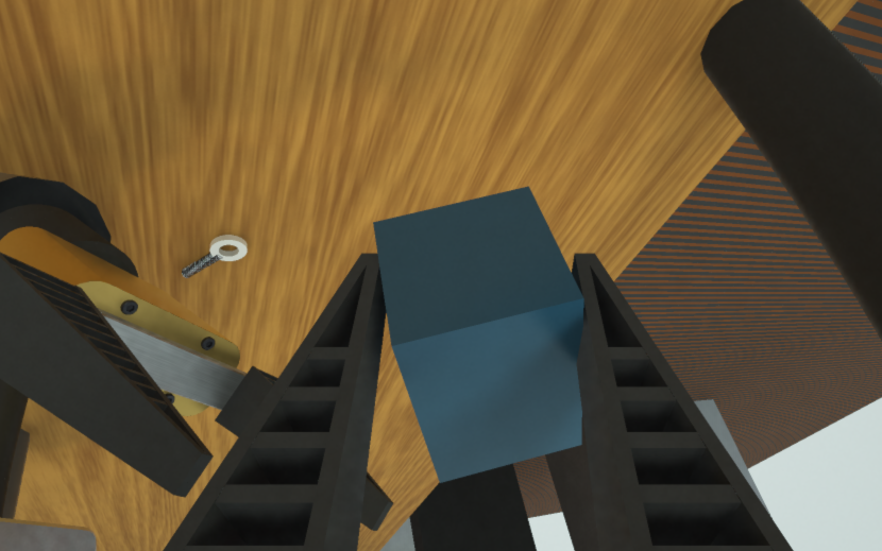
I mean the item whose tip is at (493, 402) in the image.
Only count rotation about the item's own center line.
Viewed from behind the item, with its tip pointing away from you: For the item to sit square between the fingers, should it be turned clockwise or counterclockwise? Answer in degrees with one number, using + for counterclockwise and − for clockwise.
-13

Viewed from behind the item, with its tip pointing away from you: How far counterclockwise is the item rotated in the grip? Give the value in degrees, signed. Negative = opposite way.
13

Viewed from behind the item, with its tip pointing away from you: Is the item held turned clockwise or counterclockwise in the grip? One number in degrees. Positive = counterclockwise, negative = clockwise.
13

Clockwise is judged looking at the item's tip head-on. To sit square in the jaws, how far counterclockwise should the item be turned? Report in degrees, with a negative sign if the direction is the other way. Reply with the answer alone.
13
